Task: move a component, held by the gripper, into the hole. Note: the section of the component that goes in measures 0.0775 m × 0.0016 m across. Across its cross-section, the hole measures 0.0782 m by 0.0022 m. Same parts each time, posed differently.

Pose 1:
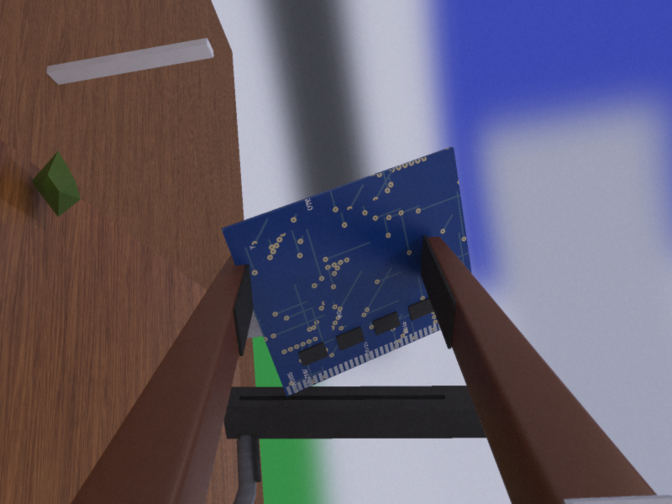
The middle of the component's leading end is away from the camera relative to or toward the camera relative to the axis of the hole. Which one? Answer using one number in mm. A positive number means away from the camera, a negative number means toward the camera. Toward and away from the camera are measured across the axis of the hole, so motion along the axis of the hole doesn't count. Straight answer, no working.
3.8
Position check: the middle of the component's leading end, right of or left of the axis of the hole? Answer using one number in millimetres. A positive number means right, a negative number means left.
16.1
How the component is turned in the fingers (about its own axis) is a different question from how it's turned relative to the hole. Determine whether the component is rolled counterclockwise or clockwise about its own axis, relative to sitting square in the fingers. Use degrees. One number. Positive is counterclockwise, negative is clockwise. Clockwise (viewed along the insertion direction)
17
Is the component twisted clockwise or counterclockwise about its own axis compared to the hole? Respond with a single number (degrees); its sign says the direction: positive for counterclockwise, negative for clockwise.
20
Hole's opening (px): (341, 397)
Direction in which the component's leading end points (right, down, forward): [0.24, 0.87, 0.44]

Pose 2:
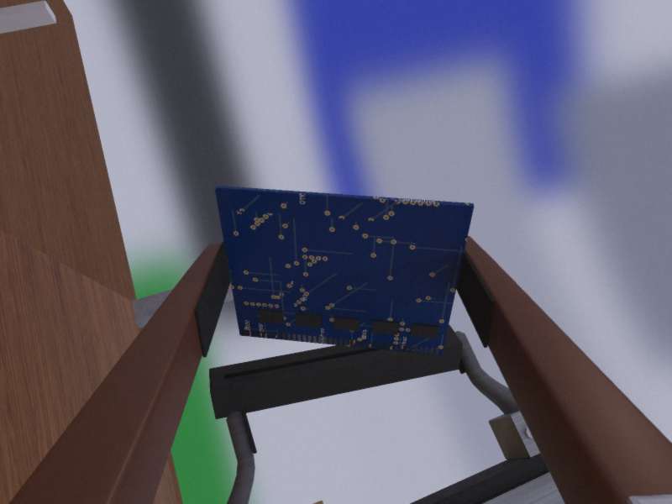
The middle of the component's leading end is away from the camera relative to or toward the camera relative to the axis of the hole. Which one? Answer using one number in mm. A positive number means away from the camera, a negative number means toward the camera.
-2.5
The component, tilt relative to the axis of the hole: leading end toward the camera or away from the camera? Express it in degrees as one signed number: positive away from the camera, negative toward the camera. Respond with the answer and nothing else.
7
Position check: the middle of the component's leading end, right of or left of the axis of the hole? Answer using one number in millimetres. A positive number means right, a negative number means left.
5.8
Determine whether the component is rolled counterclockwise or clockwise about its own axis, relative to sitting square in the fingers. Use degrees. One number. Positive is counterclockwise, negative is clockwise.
-9
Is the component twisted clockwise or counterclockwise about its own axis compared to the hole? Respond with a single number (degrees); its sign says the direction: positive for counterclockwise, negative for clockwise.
-21
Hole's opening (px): (324, 358)
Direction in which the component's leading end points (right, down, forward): [-0.01, 0.79, 0.62]

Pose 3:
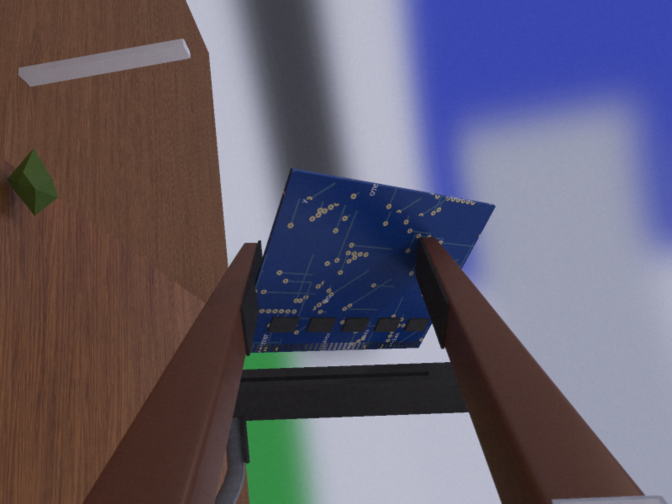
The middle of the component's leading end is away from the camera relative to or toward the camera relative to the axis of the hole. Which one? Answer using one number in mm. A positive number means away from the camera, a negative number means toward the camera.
-2.0
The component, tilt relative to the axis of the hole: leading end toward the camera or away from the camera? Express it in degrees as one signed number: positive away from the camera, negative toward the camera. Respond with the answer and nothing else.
1
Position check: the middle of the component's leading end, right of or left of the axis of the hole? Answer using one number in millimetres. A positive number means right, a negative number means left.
3.1
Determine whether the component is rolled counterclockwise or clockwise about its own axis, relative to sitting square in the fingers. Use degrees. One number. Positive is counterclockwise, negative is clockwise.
22
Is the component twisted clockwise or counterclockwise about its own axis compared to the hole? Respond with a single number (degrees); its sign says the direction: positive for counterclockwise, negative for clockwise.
22
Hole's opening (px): (328, 376)
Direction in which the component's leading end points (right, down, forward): [-0.33, 0.83, 0.44]

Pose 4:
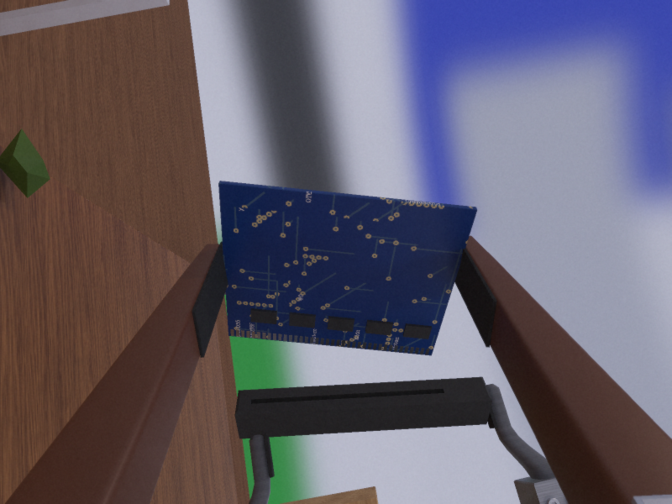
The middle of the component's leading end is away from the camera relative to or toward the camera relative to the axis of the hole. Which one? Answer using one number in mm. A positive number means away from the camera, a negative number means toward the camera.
3.8
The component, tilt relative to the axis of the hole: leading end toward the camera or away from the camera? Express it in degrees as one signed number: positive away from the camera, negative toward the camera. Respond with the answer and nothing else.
4
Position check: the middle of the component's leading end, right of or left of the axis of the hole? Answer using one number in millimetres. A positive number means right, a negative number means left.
-6.5
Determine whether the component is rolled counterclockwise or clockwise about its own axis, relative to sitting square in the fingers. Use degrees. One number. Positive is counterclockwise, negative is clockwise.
-5
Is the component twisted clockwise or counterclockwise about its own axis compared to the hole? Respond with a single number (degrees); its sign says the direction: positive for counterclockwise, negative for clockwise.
-6
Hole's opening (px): (347, 396)
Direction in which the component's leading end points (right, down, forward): [-0.09, 0.79, 0.60]

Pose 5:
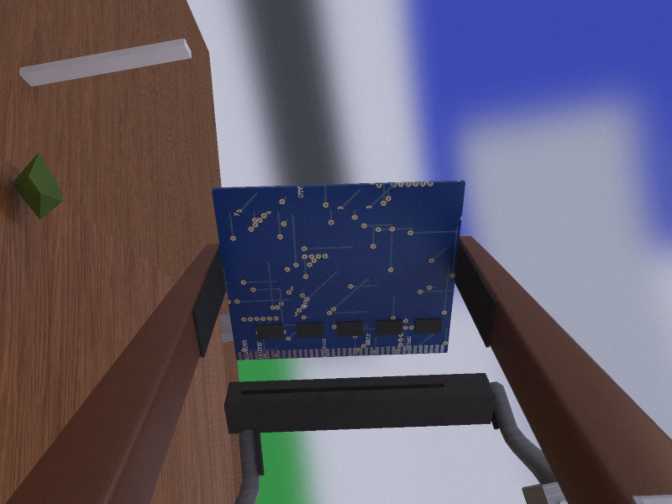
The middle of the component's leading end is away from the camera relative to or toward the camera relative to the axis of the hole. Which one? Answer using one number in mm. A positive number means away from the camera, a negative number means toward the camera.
0.0
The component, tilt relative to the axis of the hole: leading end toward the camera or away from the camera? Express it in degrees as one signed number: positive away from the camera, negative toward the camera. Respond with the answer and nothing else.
0
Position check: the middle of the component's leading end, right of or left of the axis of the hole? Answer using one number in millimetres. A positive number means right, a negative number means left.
0.0
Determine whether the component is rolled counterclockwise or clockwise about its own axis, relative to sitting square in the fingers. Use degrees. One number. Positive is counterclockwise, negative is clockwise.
0
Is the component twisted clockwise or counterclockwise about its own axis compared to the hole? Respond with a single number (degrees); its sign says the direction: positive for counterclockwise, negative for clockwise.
0
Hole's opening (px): (342, 388)
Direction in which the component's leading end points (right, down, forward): [0.02, 0.89, 0.46]

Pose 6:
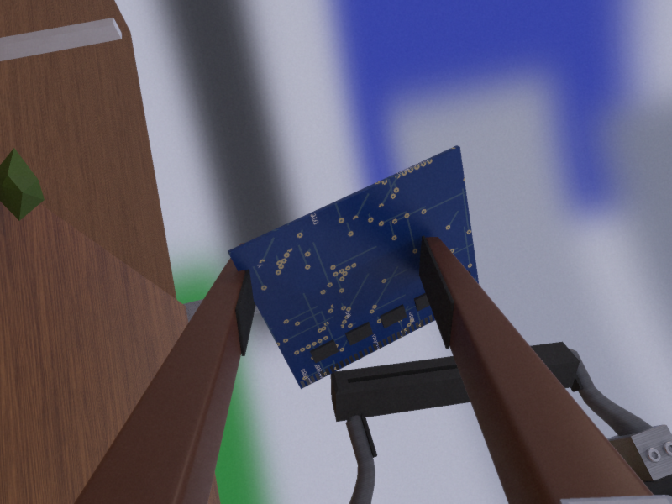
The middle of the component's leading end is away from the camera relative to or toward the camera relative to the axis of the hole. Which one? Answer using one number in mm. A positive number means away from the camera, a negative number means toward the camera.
-7.9
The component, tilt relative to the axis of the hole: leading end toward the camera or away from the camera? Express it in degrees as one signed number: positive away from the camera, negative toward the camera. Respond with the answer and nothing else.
11
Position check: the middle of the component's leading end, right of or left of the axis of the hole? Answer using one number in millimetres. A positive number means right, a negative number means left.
-20.2
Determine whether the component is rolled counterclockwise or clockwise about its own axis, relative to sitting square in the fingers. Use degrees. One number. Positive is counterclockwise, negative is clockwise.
20
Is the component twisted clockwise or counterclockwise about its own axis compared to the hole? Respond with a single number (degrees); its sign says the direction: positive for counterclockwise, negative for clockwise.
11
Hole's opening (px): (442, 368)
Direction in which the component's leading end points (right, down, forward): [0.27, 0.76, 0.59]

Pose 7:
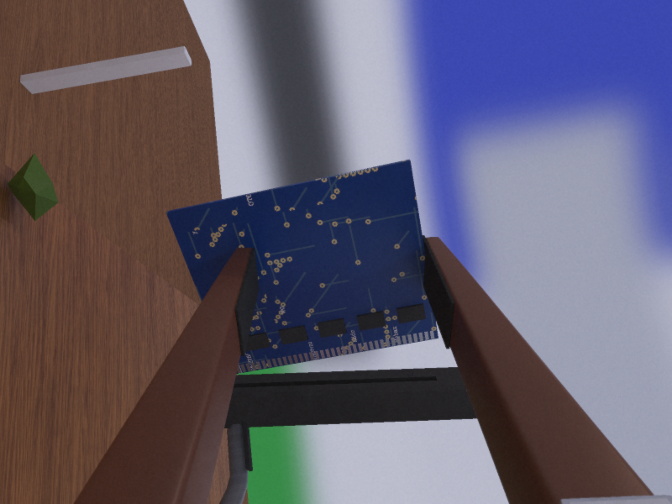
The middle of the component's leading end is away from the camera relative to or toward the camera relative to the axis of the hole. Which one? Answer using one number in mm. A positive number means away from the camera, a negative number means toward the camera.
0.0
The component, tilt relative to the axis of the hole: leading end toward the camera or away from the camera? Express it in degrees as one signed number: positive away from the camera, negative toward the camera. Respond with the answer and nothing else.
-1
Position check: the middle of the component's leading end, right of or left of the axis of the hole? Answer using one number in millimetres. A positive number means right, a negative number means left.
0.1
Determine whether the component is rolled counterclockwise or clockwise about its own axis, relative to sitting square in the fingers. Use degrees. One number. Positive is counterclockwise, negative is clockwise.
-2
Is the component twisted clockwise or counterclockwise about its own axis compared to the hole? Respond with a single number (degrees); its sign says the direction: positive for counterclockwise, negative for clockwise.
-2
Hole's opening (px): (333, 382)
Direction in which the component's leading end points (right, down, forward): [0.22, 0.88, 0.42]

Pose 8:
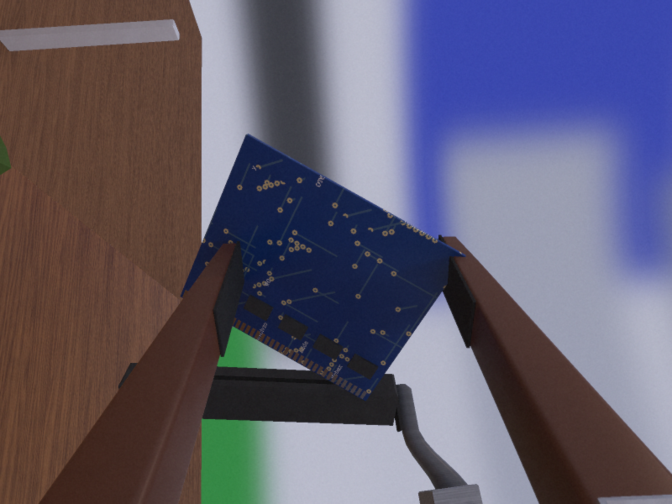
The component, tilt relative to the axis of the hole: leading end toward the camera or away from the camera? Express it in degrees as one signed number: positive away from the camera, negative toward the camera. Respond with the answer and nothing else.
3
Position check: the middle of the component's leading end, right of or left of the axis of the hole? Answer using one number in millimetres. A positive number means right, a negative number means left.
10.0
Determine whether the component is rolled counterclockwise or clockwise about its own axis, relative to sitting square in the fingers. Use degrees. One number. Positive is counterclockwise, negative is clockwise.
-15
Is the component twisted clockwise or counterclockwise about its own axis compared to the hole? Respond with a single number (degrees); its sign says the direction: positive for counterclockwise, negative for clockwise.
-15
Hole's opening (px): (245, 378)
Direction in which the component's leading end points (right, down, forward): [-0.44, 0.80, 0.41]
